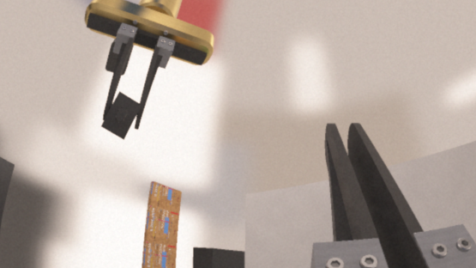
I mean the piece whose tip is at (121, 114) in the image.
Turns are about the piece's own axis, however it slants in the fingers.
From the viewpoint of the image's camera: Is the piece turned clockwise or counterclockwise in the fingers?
Clockwise

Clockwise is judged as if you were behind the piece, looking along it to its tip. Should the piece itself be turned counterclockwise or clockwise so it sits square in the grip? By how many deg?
Clockwise, 15°

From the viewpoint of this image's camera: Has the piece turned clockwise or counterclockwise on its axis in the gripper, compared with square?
Clockwise

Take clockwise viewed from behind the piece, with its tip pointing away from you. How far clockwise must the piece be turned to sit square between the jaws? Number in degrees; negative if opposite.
15
